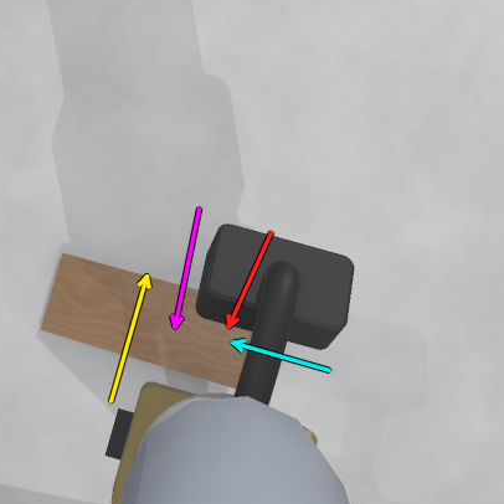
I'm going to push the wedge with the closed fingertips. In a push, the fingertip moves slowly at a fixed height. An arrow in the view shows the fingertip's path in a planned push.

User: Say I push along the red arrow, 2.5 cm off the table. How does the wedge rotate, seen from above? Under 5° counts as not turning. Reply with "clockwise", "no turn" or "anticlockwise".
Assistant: clockwise
